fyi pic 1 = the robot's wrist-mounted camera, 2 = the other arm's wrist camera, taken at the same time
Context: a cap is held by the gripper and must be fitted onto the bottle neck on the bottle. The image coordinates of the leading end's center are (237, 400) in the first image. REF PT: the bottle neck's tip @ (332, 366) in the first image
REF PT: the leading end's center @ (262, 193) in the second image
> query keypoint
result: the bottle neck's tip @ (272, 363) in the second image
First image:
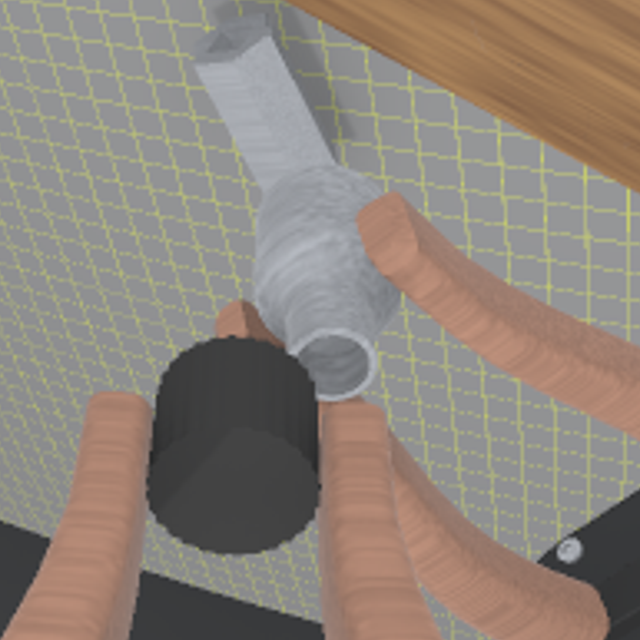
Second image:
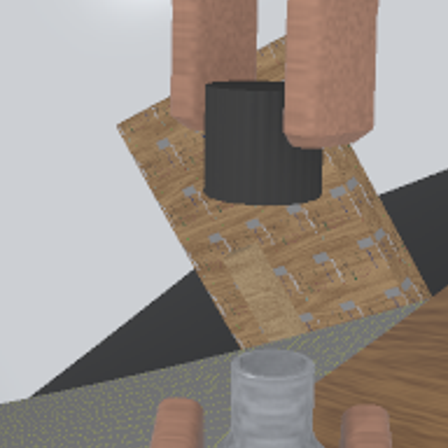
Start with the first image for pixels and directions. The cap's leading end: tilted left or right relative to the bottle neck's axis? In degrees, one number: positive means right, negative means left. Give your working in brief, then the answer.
Leading end at (237, 400)
10 mm back along its center line: (234, 457)
If it were straight, that would be at (234, 457)
The difference has a component of 0.0 px left
At about 9.81 px/mm, that's 0.0 / 9.81 = 0.0 mm
Its rear end leans asin(0.0 / 10) = 0° that way
=> 0
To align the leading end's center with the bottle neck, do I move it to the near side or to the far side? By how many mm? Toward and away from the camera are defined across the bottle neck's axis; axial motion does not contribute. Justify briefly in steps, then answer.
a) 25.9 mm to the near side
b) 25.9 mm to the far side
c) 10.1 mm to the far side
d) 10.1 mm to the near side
The first image: leading end at (237, 400), bottle neck at (332, 366)
The second image: leading end at (262, 193), bottle neck at (272, 363)
Let g be the gap along the axis, d the offset away from the first image's camera, and s the offset to the right in the first image
s ≈ -11.1 mm
In the first image it looks 3.2 mm out along the axis: 0.57 g + 0.82 d + 0.04 s = 3.2
In the second image it looks 24.8 mm out along the axis: 0.93 g - 0.28 d - 0.23 s = 24.8
Solving: g = 20.9 mm, d = -10.1 mm
=> c
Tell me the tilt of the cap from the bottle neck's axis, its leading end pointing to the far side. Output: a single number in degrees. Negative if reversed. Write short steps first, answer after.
Leading end at (237, 400)
10 mm back along its center line: (234, 457)
If it were straight, that would be at (234, 457)
The difference has a component of 0.0 px to the near side
At about 7.43 px/mm, that's 0.0 / 7.43 = 0.0 mm
Its rear end leans asin(0.0 / 10) = 0° that way
=> 0
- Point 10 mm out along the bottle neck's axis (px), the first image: (335, 413)
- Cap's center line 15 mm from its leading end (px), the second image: (264, 92)
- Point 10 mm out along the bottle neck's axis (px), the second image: (274, 294)
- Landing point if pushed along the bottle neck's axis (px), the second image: (259, 327)
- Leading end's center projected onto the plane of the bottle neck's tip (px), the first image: (241, 299)
